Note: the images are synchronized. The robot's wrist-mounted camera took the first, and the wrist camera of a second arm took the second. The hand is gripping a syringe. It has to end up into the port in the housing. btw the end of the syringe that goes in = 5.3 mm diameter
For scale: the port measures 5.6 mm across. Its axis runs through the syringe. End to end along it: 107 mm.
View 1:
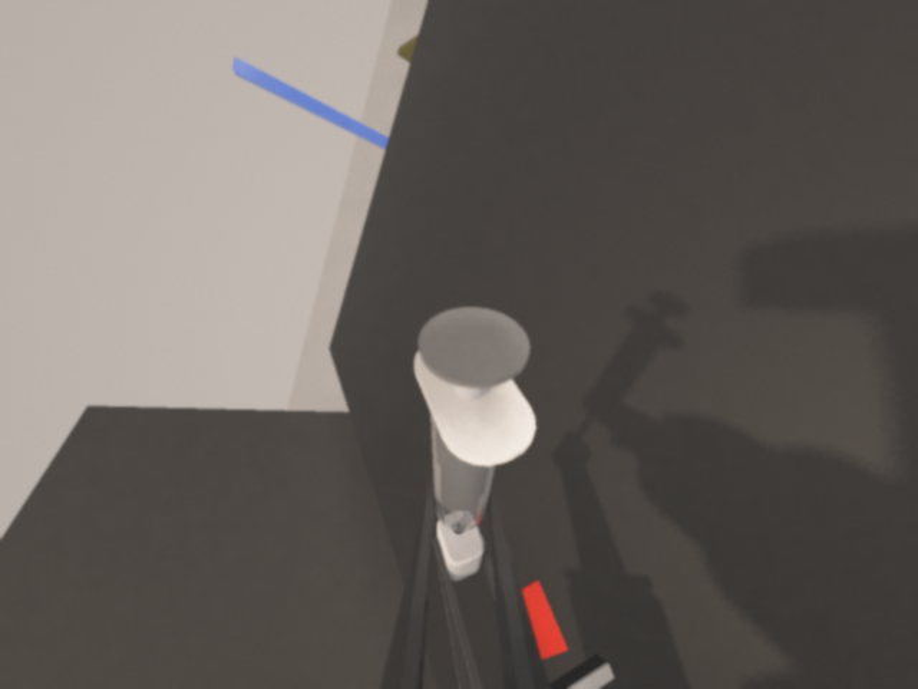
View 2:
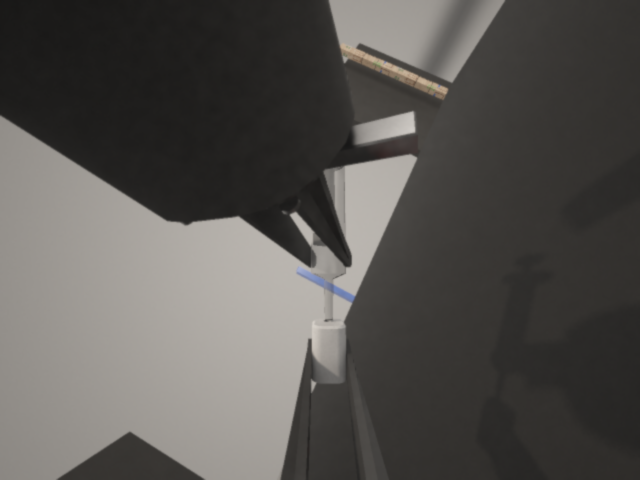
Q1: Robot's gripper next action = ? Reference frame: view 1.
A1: It's lined up and straight, so guide it straight in.
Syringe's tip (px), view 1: (458, 526)
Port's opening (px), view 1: (458, 527)
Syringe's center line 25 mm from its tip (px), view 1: (460, 502)
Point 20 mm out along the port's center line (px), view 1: (460, 508)
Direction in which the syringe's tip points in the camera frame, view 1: [-0.03, 0.73, 0.68]
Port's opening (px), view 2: (328, 320)
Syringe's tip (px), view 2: (328, 319)
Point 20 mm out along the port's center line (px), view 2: (328, 282)
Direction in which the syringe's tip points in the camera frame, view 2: [0.00, 0.99, -0.14]
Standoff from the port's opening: 0.0007 m
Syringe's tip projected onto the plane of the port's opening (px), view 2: (328, 320)
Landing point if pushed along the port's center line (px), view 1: (458, 527)
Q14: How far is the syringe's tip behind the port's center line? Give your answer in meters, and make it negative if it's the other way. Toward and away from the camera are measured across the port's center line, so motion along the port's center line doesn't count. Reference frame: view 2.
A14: 0.0000
